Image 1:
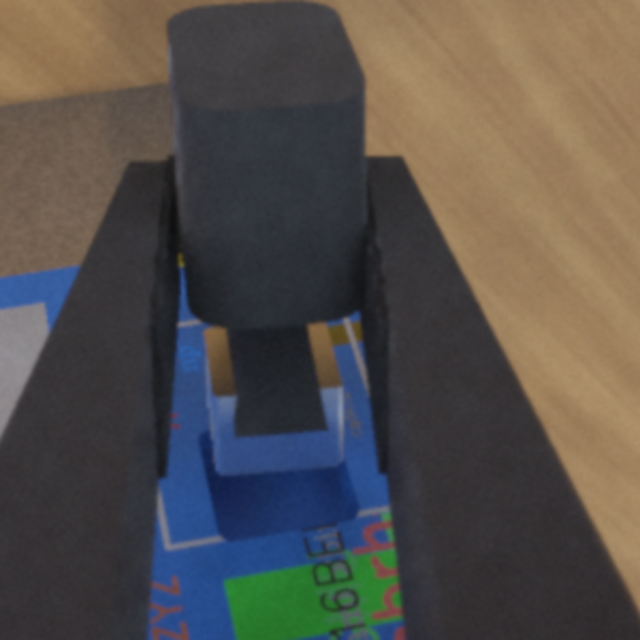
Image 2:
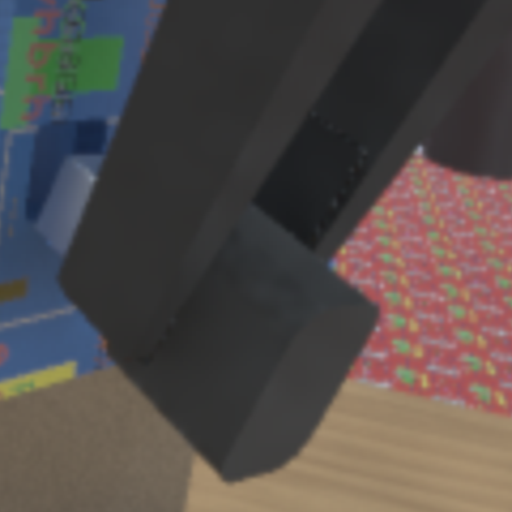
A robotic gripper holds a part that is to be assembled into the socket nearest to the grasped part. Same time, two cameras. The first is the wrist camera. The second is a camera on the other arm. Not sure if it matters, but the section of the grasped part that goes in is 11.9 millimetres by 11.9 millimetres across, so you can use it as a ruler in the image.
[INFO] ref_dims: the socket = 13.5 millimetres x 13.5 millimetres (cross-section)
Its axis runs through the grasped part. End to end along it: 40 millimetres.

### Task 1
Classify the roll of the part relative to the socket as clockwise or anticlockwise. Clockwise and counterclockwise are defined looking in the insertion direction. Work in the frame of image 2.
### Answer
Clockwise
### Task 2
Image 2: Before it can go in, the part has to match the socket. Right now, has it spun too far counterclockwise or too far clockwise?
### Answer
clockwise
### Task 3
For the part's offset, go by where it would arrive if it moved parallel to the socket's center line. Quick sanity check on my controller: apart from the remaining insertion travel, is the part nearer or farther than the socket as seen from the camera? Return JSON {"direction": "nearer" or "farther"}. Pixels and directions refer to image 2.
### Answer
{"direction": "farther"}
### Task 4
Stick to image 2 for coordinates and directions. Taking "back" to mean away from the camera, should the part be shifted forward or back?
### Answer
forward
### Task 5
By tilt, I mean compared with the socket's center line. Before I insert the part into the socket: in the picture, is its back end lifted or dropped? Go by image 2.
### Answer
Dropped
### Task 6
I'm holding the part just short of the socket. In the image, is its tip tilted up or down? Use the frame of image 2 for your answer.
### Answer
Up
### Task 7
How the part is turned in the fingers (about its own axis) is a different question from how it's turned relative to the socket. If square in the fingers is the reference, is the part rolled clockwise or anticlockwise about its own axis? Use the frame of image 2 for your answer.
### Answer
Anticlockwise
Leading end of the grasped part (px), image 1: [273, 435]
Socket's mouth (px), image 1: [277, 474]
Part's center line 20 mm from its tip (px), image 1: [267, 252]
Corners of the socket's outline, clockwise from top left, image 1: [196, 431], [329, 409], [362, 518], [220, 544]
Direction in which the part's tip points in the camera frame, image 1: [0.03, 0.92, 0.39]
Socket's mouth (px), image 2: [67, 169]
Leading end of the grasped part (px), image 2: [82, 190]
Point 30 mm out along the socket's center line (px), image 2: [244, 249]
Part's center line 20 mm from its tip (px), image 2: [180, 282]
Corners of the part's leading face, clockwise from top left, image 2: [66, 153], [127, 154], [96, 224], [35, 227]
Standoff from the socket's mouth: 3.4 mm
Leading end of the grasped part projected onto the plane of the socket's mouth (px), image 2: [64, 182]
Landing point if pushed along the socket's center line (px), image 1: [274, 458]
